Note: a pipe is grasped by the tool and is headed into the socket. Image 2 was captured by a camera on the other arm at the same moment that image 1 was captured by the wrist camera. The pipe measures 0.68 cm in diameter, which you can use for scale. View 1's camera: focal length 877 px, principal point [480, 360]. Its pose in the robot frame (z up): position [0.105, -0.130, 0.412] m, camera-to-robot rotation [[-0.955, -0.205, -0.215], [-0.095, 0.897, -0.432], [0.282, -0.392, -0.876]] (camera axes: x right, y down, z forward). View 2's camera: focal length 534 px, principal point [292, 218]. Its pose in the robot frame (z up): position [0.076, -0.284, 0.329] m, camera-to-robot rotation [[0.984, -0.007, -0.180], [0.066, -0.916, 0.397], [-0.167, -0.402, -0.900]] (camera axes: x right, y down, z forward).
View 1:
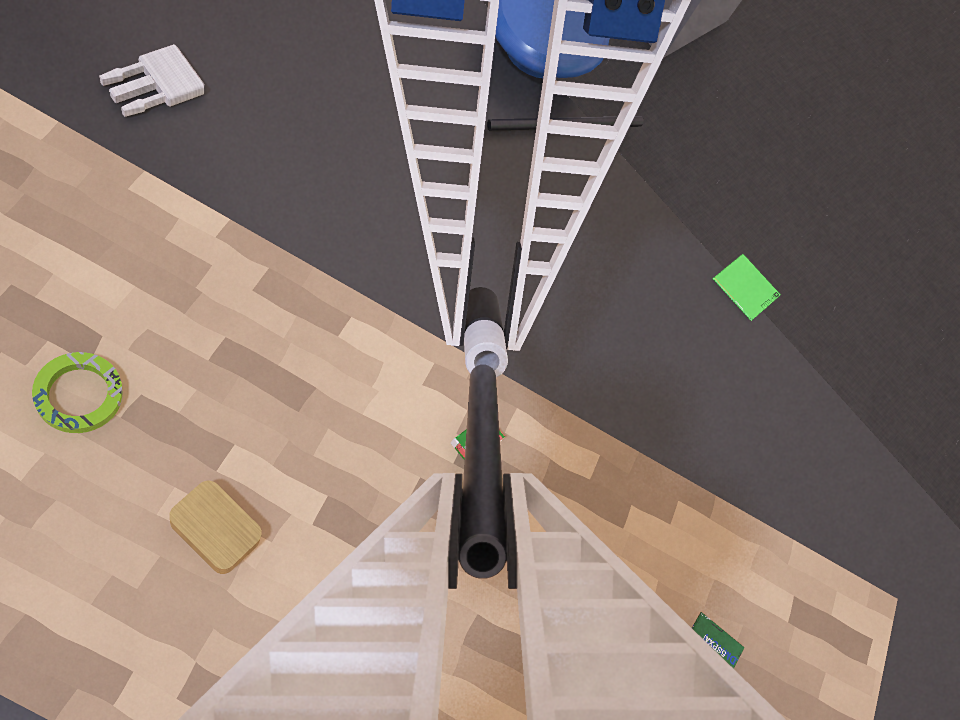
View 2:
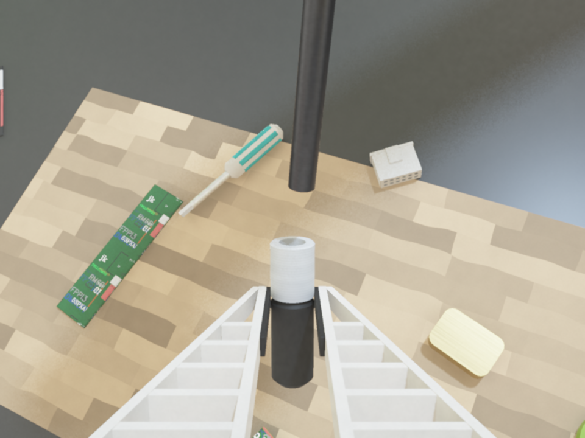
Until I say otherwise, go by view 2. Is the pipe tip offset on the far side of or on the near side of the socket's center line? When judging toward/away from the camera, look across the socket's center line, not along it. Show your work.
View 2: leading end at [301, 186], socket at [292, 241]
View 1: leading end at [482, 377], socket at [486, 361]
Let g be the gap along the axis, d the offset away from view 2's camera, and s the offset to the right in view 2
s ≈ 2.3 mm
In view 2 it looks 13.7 mm out along the axis: 0.96 g + 0.28 d = 13.7
In view 1 it looks 3.8 mm out along the axis: 0.47 g + 0.86 d - 0.2 s = 3.8
Solving: g = 15.3 mm, d = -3.4 mm
Final answer: Near side

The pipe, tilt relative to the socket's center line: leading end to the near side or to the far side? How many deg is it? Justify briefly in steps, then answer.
If it were straight, the pipe would be seen about 80° from end-on
It's seen about 65° from end-on
Its back end leans 80 - 65 = 15° to the near side, so its leading end points to the far side
Final answer: 15° to the far side

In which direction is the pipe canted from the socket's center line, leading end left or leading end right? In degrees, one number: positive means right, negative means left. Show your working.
Leading end at [301, 186]
30 mm back along its center line: [313, 64]
If it were straight, that would be at [302, 60]
The difference has a component of 10.7 px right
At about 4.38 px/mm, that's 10.7 / 4.38 = 2.4 mm
Its back end leans asin(2.4 / 30) = 5° that way, so its leading end points left
Final answer: -5

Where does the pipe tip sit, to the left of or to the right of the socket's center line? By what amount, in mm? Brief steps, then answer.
Leading end at [301, 186], socket at [292, 241]
Gap along the axis ≈ 15.3 mm
Pushed straight in, it lands at [301, 245]
Its miss has a component of 8.8 px right
Scale that way ≈ 3.87 px/mm
Offset = 8.8 / 3.87 = 2.3 mm
Final answer: 2.3 mm right

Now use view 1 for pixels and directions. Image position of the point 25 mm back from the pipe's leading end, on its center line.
[482, 402]

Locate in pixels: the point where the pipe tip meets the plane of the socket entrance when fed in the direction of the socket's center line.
[480, 349]

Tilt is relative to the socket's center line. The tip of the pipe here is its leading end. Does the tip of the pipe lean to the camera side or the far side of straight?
It leans to the far side, by 16°.

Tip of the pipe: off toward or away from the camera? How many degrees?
Away, 16°

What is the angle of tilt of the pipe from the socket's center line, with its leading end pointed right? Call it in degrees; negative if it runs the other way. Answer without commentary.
1
